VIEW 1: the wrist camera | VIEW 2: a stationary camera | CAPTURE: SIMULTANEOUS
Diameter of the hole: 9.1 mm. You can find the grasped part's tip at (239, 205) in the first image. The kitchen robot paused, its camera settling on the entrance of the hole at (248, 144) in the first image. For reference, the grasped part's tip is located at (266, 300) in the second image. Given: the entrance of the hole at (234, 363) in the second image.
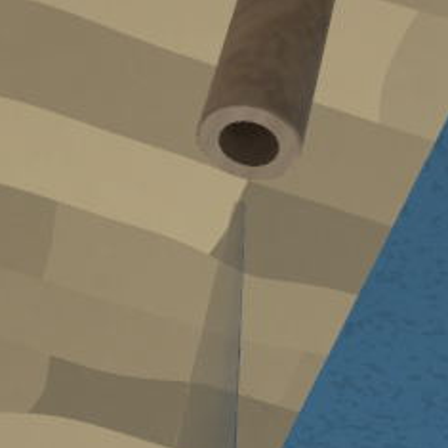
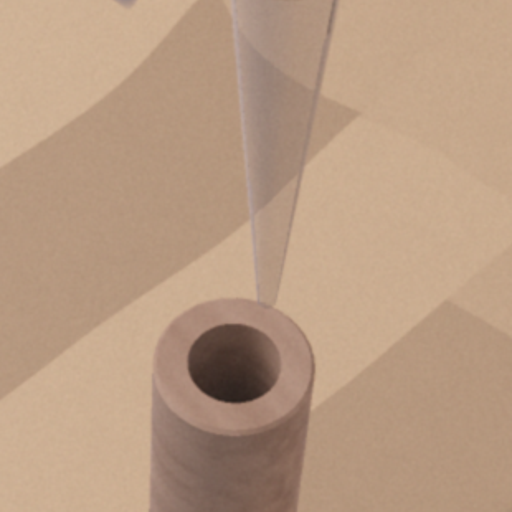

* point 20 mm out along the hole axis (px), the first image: (221, 245)
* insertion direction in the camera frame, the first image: [0.10, -0.72, 0.69]
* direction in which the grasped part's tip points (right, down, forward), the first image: [0.01, -0.71, 0.70]
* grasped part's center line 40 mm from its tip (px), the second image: (282, 38)
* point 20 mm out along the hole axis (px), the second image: (243, 241)
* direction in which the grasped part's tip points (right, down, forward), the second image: [-0.03, 0.53, 0.85]
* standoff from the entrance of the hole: 15.6 mm
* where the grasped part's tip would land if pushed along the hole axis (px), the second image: (258, 392)
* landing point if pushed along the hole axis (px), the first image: (259, 127)
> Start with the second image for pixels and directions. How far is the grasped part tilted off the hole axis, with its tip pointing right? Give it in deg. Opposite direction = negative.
1
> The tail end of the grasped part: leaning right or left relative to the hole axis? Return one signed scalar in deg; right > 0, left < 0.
-1
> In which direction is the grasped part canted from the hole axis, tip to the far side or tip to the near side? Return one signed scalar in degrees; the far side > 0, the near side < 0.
5
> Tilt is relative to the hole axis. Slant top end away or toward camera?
away
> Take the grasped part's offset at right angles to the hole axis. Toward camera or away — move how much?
3.1 mm away from the camera.
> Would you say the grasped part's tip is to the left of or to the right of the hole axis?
right
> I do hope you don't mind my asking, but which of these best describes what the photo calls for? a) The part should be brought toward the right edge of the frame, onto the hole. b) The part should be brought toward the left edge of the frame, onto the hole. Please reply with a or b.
b
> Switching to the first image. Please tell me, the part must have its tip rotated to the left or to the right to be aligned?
To the right.
